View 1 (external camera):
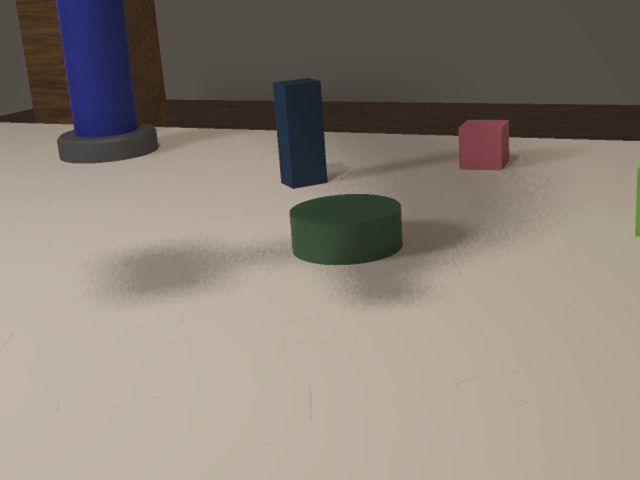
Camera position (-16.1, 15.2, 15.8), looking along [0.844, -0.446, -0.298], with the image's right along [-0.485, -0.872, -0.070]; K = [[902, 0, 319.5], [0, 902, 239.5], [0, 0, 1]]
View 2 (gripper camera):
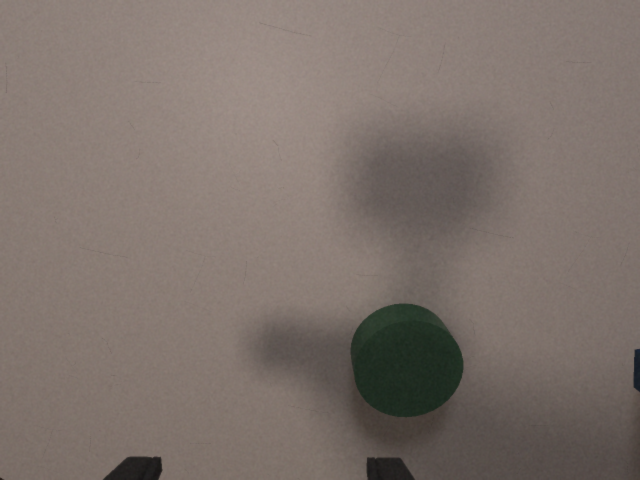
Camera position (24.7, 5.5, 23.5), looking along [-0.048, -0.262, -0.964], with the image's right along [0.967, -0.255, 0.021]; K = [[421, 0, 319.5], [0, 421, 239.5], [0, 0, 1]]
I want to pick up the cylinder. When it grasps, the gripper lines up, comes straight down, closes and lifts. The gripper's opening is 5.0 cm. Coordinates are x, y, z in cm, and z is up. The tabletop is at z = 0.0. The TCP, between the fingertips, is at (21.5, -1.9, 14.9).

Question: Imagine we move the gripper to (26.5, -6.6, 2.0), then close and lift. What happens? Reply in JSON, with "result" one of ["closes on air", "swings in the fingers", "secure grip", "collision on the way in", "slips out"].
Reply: {"result": "collision on the way in"}
